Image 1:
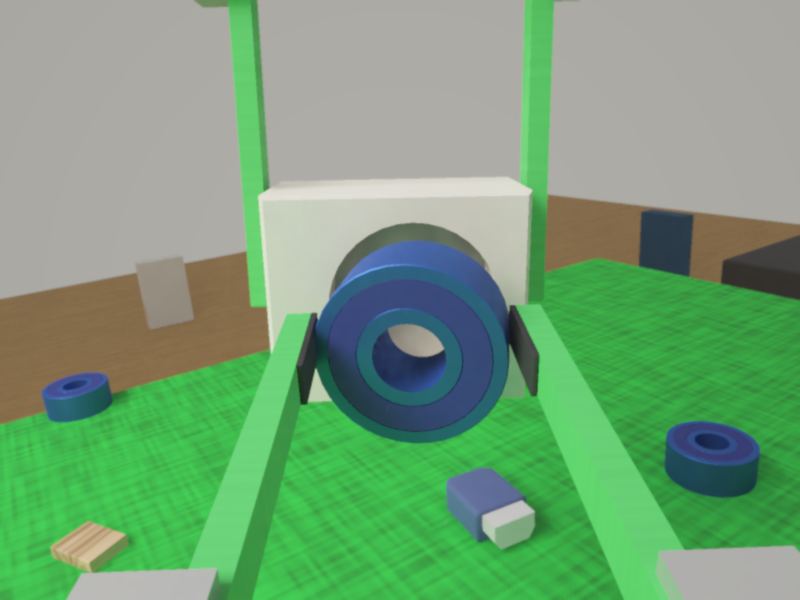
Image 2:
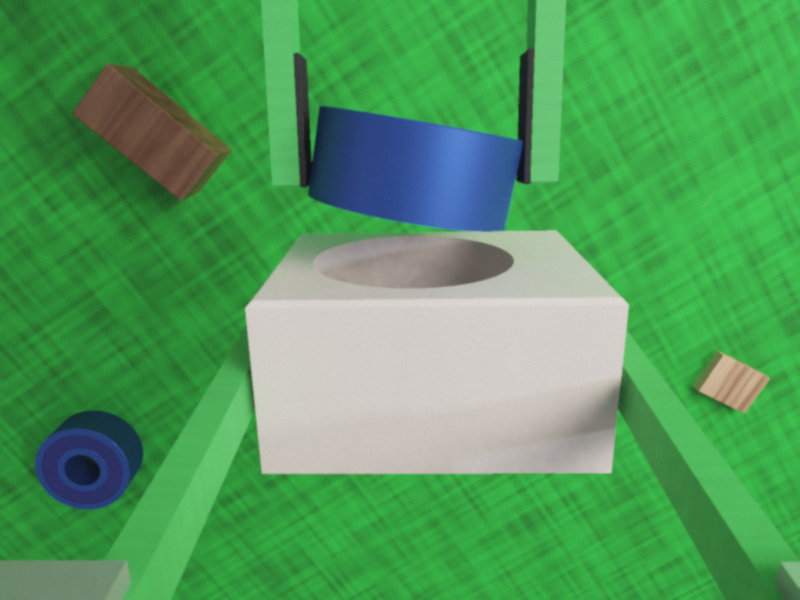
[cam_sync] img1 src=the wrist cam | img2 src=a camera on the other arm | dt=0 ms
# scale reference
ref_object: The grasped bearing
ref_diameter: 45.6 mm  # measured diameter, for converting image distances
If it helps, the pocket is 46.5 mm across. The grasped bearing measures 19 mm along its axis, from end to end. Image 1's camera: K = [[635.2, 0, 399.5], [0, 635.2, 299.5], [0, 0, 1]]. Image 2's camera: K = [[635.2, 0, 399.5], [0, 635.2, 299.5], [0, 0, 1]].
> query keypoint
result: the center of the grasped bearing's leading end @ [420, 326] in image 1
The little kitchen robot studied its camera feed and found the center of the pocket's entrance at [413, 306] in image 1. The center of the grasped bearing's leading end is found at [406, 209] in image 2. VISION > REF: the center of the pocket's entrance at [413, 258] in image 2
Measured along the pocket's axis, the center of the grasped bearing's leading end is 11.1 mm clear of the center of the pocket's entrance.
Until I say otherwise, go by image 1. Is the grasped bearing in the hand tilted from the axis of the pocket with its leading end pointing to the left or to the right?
right
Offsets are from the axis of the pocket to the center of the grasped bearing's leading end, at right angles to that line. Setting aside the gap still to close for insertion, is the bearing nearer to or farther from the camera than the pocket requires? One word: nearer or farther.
farther
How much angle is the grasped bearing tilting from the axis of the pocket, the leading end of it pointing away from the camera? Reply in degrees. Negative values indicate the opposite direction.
-3
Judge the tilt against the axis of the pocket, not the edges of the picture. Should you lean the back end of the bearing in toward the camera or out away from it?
toward
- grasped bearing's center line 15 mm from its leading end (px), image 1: [411, 350]
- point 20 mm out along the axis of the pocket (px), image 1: [416, 330]
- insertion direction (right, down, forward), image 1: [-0.01, -0.28, 0.96]
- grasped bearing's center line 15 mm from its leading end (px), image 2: [418, 143]
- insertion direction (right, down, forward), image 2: [0.02, 0.95, 0.32]
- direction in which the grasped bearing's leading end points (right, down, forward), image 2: [-0.17, 0.95, 0.25]
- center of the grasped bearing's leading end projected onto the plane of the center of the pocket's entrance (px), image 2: [407, 256]
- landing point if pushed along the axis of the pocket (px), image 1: [418, 313]
